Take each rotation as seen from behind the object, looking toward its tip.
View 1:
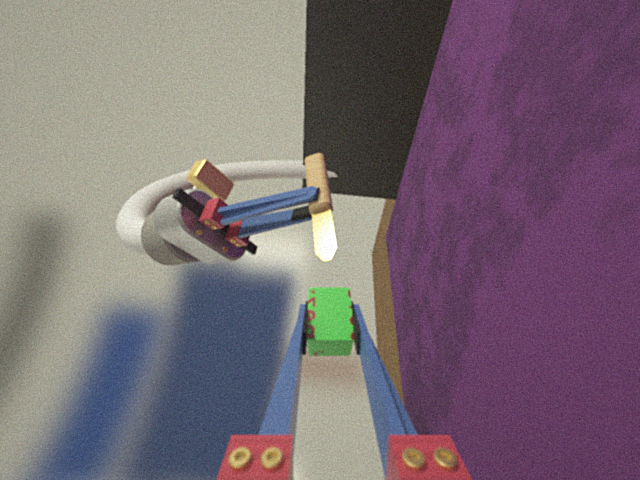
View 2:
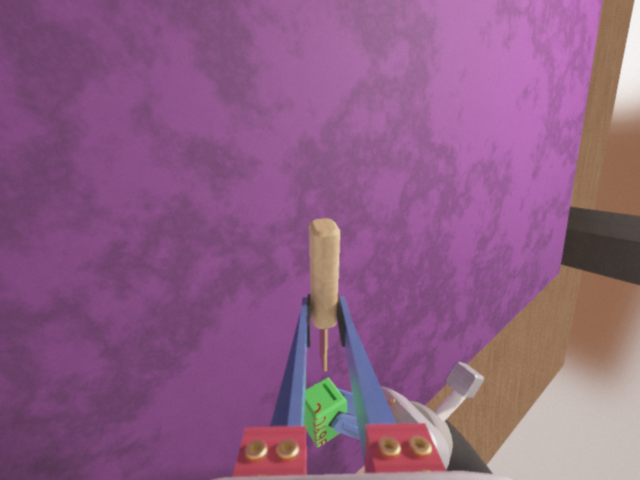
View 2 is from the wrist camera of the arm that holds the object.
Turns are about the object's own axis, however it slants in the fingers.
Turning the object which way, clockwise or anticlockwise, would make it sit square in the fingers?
Clockwise
